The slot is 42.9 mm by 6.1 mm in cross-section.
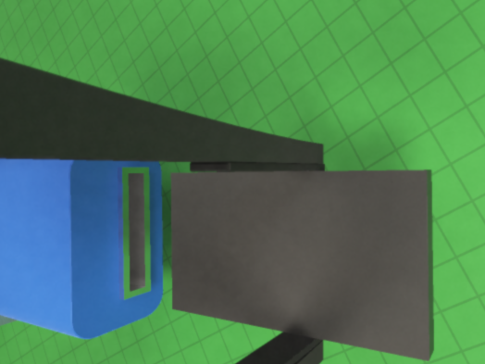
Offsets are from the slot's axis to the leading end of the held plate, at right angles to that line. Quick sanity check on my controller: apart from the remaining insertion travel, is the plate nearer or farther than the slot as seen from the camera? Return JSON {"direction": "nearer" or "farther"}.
{"direction": "nearer"}
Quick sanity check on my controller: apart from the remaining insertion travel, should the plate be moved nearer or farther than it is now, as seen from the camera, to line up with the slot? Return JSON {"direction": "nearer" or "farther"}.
{"direction": "farther"}
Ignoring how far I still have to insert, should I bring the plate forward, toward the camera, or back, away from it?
I should bring it back.
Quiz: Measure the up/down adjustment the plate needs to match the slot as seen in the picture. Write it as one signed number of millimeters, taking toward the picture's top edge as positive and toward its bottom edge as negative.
+1 mm
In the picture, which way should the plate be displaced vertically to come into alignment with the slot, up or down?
Up
